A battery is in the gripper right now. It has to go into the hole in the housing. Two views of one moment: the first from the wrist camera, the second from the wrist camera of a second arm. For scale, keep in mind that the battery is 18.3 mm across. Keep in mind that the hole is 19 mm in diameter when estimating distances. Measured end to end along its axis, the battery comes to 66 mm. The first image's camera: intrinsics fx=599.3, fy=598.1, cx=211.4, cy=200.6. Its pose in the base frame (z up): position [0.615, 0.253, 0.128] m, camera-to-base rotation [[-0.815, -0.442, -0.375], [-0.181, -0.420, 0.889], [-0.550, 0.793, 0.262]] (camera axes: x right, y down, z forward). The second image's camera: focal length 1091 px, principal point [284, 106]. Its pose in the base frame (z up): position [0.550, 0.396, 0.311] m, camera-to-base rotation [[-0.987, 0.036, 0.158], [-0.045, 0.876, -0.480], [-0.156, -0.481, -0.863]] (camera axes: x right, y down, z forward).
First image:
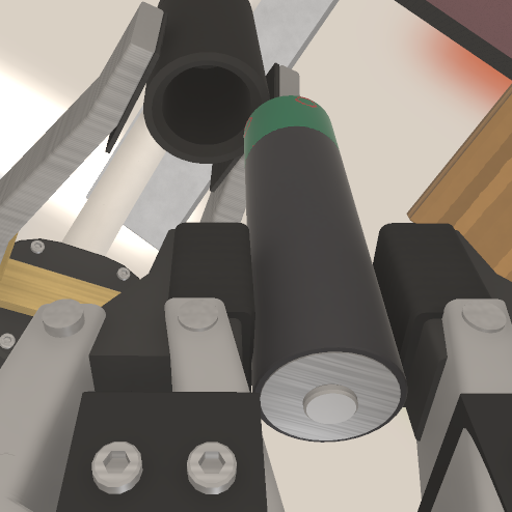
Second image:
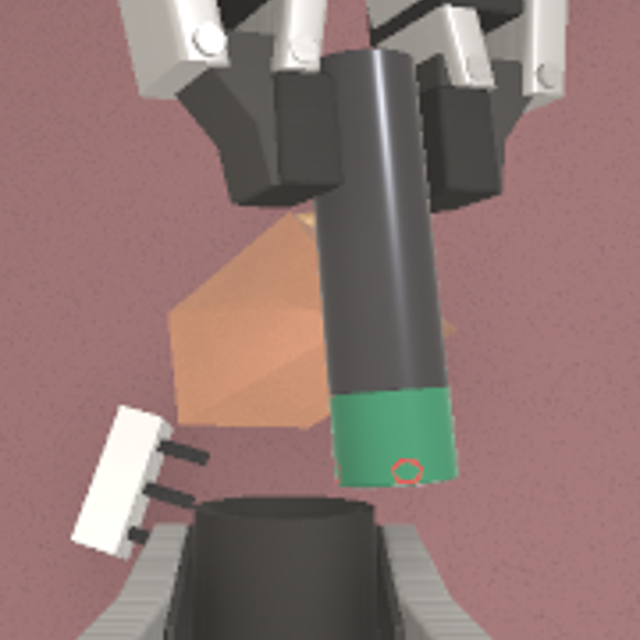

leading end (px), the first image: [287, 135]
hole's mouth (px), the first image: [207, 111]
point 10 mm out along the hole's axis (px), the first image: [208, 137]
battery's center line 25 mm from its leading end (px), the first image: [298, 204]
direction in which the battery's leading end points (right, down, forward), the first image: [0.03, -0.57, 0.82]
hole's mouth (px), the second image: [284, 506]
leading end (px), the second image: [397, 482]
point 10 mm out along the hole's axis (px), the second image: [284, 434]
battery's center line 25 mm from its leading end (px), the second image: [381, 311]
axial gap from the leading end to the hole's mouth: 3.0 mm
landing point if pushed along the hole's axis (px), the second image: [397, 503]
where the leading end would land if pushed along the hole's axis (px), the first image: [286, 127]
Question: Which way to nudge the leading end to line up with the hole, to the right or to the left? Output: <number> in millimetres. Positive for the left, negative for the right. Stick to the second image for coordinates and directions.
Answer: 16.5
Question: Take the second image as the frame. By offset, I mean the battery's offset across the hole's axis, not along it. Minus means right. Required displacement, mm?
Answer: 16.5 mm
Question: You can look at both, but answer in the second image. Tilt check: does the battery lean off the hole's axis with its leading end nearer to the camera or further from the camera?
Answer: nearer
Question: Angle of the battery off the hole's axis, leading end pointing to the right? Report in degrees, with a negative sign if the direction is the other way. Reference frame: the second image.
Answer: 4
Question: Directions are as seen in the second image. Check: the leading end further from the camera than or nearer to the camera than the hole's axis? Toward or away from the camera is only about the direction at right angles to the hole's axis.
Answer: further
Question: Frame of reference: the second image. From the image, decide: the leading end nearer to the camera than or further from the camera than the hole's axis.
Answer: further
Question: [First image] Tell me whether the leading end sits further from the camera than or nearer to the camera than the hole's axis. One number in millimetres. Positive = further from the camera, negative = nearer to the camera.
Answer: 6.5
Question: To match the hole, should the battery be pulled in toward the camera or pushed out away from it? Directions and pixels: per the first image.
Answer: Pulled in
